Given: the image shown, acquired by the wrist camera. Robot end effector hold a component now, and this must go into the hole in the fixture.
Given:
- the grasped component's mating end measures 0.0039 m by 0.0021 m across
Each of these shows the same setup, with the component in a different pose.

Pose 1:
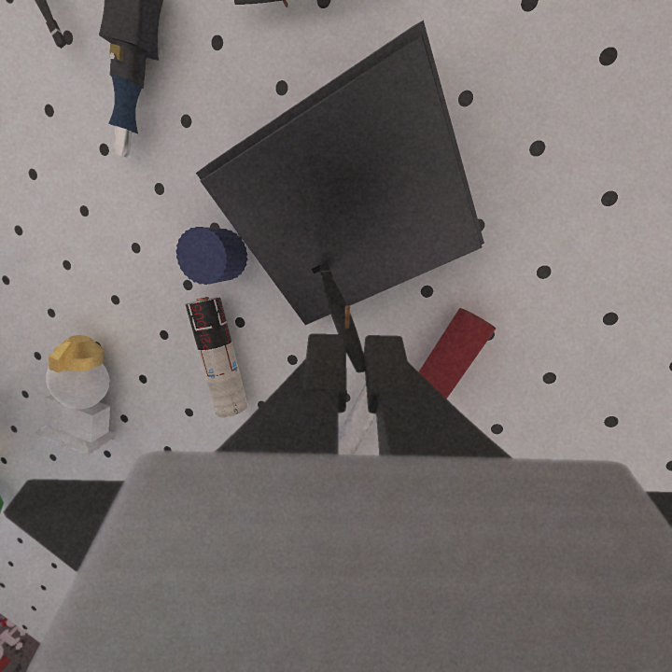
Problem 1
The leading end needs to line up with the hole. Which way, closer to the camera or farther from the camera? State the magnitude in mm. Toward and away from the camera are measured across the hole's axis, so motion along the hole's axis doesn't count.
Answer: Farther, 1 mm
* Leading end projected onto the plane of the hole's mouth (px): (323, 267)

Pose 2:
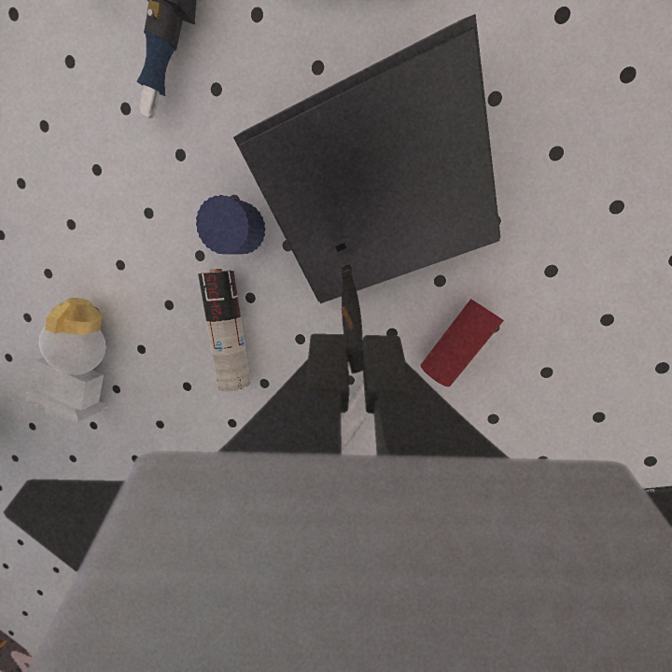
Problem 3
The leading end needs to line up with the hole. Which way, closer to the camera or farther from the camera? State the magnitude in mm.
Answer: Closer, 6 mm
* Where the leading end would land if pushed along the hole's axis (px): (346, 259)

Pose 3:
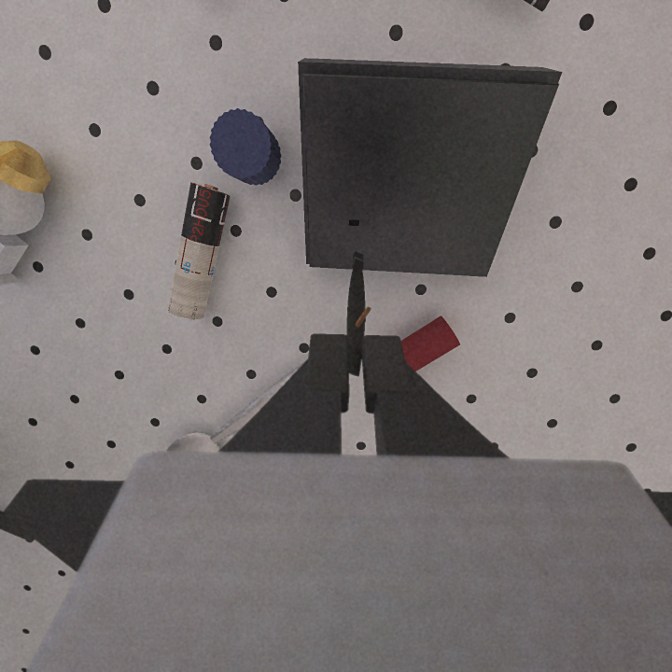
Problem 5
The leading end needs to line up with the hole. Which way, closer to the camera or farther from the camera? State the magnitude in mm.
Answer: Closer, 7 mm
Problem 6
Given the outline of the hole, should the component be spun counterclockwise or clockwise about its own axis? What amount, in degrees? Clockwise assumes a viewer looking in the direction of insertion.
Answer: Counterclockwise, 23 deg
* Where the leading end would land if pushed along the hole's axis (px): (359, 238)

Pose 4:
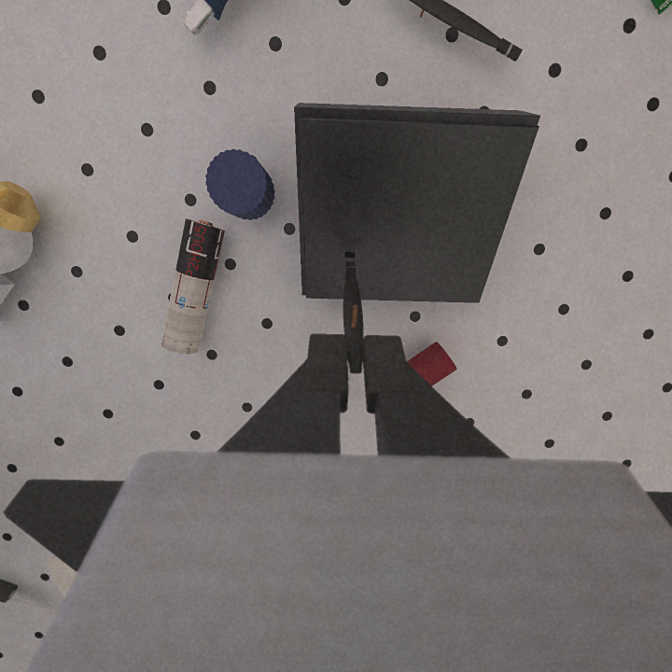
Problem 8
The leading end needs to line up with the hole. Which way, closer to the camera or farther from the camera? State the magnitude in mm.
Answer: 0 mm
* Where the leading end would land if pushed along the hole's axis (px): (349, 255)

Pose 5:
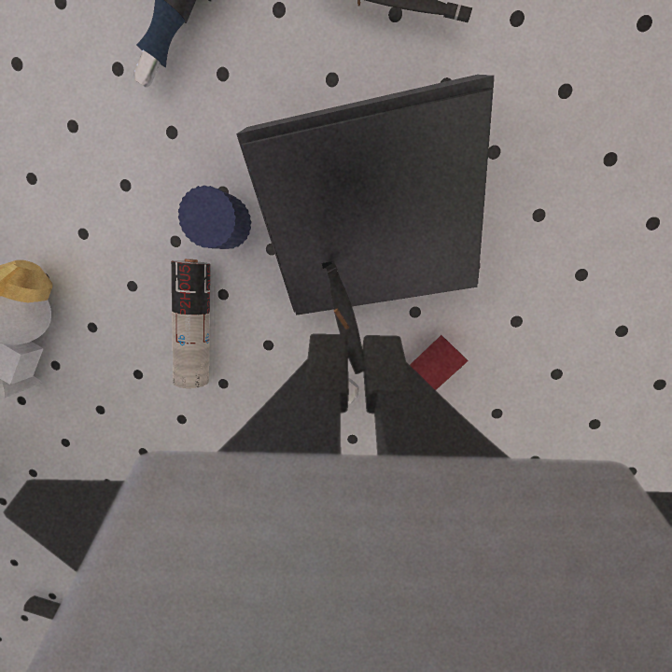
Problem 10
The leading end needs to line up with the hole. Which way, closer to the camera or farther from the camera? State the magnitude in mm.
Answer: Farther, 1 mm
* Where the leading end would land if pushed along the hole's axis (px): (331, 263)

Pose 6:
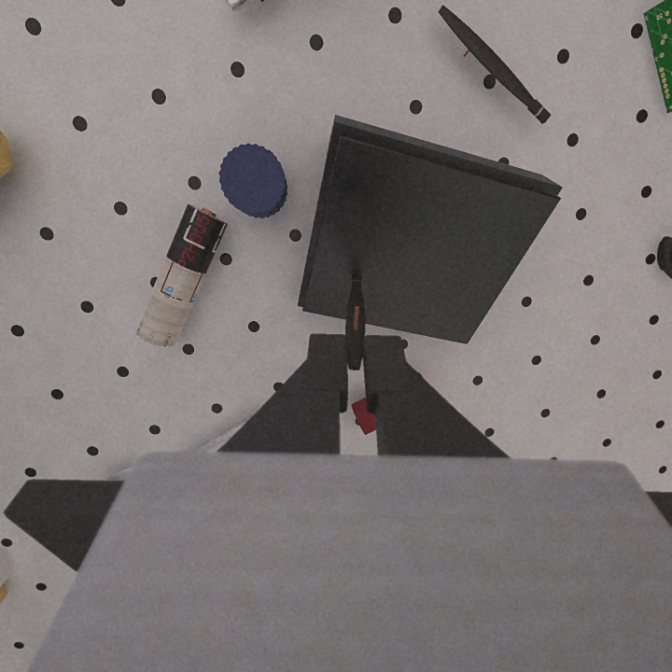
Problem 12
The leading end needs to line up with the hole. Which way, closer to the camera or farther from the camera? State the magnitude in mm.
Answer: 0 mm
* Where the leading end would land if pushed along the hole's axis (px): (356, 277)

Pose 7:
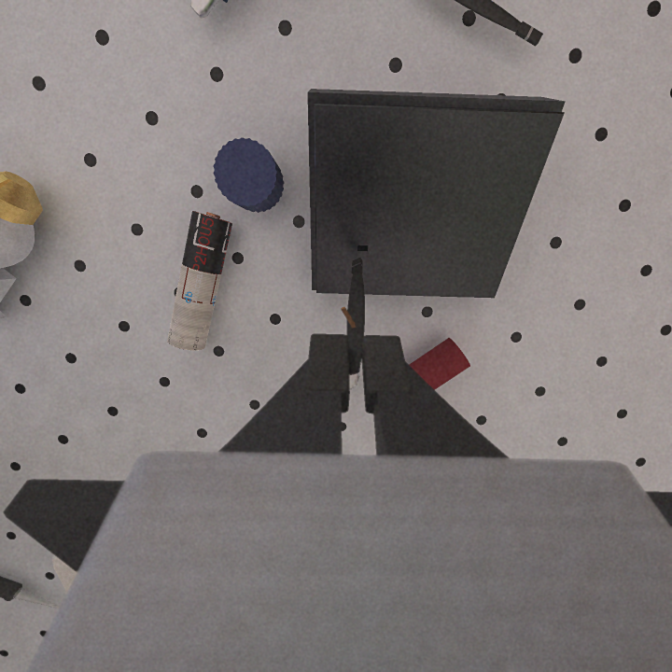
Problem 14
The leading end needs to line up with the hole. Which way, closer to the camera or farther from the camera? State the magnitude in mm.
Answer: Closer, 3 mm
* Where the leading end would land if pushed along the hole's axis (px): (356, 254)

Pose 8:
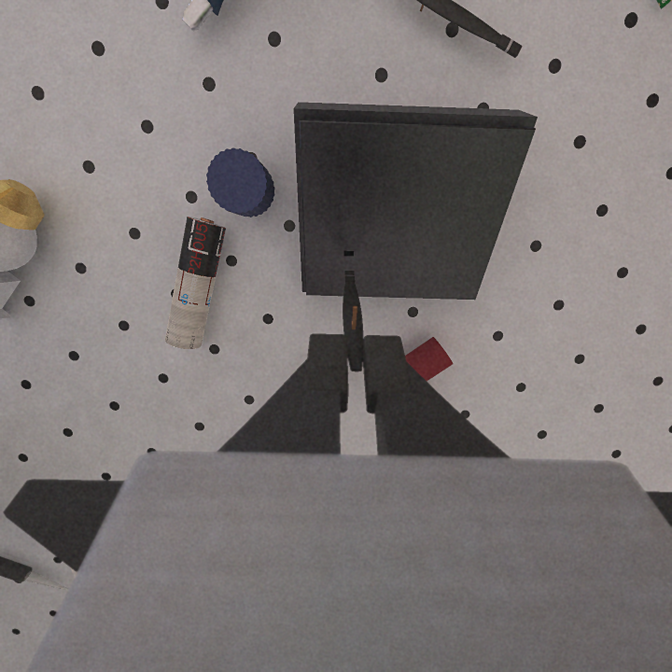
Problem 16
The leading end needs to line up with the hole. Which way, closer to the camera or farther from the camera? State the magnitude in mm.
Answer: Closer, 3 mm
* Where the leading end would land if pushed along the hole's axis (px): (348, 259)
